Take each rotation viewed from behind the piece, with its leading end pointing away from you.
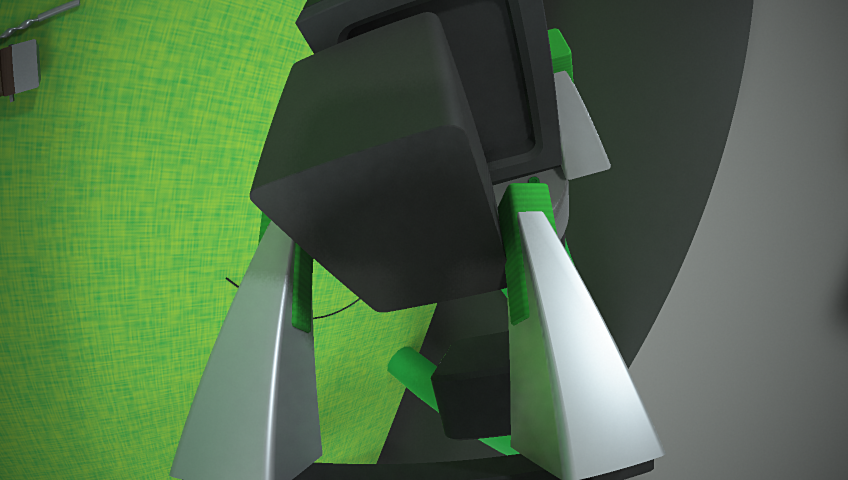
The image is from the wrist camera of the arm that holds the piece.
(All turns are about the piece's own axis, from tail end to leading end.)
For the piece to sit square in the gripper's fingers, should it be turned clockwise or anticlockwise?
clockwise

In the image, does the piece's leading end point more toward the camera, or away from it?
away

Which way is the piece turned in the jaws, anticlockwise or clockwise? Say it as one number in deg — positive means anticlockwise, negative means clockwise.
20
